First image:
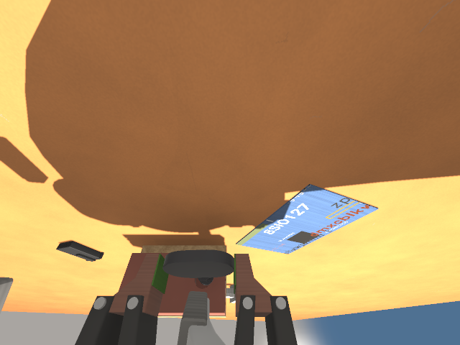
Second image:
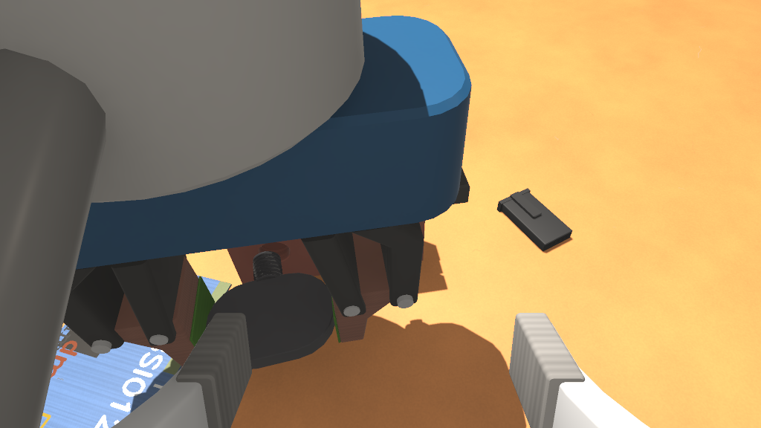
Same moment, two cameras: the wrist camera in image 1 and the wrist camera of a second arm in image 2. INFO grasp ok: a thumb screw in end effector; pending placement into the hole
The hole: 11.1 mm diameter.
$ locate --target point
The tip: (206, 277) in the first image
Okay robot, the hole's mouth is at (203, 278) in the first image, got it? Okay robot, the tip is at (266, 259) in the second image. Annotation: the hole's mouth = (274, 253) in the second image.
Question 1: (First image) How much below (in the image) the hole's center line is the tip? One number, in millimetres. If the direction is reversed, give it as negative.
-0.4

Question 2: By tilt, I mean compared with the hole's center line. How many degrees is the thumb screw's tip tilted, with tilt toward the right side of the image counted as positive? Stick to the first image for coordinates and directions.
5.1°

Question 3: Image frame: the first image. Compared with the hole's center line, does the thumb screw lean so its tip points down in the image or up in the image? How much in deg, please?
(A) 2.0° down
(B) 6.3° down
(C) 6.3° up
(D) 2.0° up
A
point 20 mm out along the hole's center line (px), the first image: (199, 270)
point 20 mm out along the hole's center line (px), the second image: (273, 300)
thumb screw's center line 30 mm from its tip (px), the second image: (274, 334)
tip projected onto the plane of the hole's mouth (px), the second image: (266, 254)
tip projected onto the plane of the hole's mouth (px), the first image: (207, 278)
